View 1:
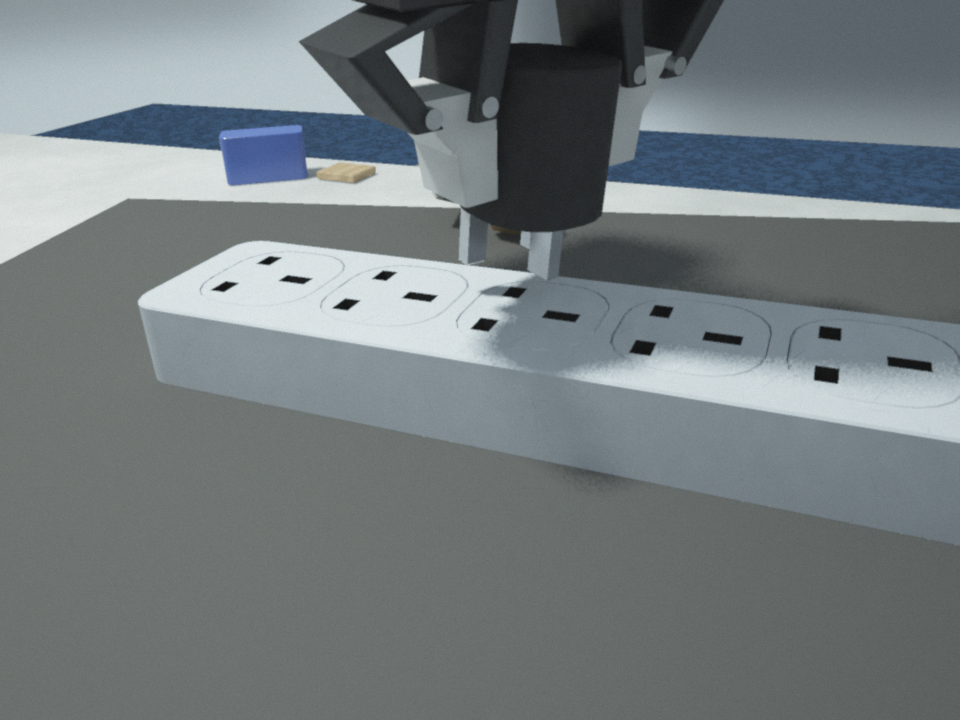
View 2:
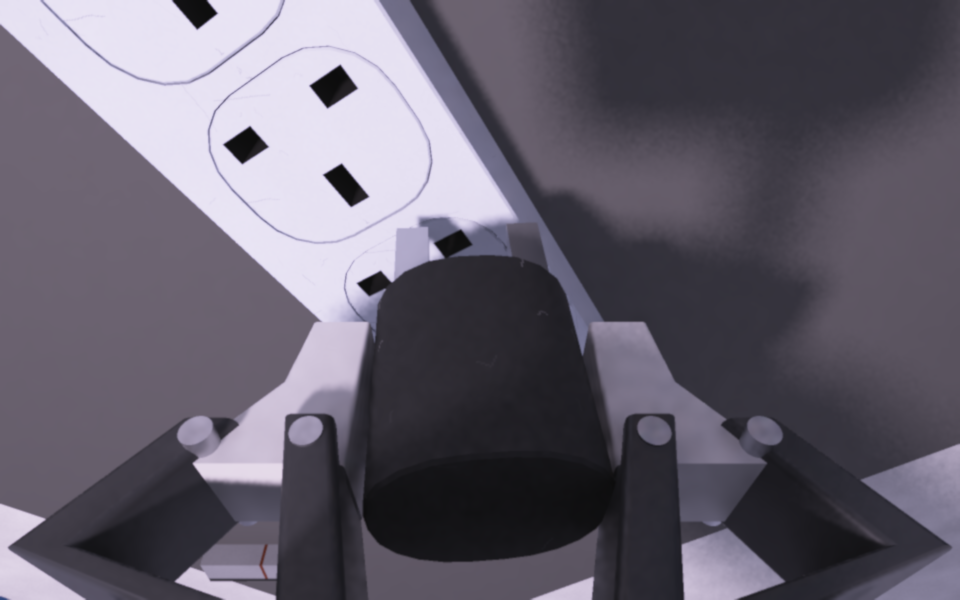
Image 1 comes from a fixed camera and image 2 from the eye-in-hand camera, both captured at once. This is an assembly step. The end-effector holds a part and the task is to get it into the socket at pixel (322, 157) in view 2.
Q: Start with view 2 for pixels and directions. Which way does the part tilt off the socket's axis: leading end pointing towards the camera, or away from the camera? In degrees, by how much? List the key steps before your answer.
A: Leading end at (467, 266)
50 mm back along its center line: (487, 485)
If it were straight, that would be at (471, 472)
The difference has a component of 13.2 px away from the camera
At about 3.88 px/mm, that's 13.2 / 3.88 = 3.4 mm
Its tail end leans asin(3.4 / 50) = 4° that way, so its leading end points towards the camera
Answer: 4° towards
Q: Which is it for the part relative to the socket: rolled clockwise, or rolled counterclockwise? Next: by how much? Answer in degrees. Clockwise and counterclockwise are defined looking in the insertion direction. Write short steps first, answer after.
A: Across its leading end, its midline runs from (402, 269) to (532, 263)
Matched to the socket, that would run from (413, 292) to (525, 237)
So it's rolled about 30° clockwise
Answer: 30° clockwise
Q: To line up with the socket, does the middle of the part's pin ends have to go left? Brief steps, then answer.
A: Leading end at (467, 266), socket at (322, 157)
Gap along the axis ≈ 7.4 mm
Pushed straight in, it lands at (467, 246)
Its miss has a component of 157.0 px right
Scale that way ≈ 4.77 px/mm
Offset = 157.0 / 4.77 = 32.9 mm
Answer: Yes
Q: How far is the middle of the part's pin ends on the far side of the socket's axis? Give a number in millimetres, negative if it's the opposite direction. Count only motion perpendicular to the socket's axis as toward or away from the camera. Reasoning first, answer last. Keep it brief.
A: View 2: leading end at (467, 266), socket at (322, 157)
View 1: leading end at (524, 265), socket at (395, 293)
Let g be the gap along the axis, d the offset away from view 2's camera, and s the offset to the right in view 2
s ≈ 32.9 mm
In view 2 it looks 8.0 mm out along the axis: 0.49 g + 0.83 d - 0.25 s = 8.0
In view 1 it looks 4.9 mm out along the axis: 0.92 g - 0.37 d + 0.11 s = 4.9
Solving: g = 7.5 mm, d = 15.1 mm
Answer: 15.1
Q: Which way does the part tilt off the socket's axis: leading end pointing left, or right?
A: Left
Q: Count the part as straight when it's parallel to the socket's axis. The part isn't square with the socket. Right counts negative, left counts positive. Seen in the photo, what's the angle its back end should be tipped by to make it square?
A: 4°
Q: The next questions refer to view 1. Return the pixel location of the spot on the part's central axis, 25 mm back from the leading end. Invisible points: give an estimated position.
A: (532, 176)
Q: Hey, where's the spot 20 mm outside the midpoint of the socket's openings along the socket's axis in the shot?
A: (389, 224)
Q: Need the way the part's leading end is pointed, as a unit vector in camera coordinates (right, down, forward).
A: [-0.05, 0.87, 0.50]
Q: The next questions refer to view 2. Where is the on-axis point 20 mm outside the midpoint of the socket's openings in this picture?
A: (299, 210)
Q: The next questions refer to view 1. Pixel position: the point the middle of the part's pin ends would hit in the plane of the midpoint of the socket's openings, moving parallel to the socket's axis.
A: (525, 290)
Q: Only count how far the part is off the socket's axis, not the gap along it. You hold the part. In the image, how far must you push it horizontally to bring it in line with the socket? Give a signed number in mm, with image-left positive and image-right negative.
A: +36.1 mm
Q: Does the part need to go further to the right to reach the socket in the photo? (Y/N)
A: N
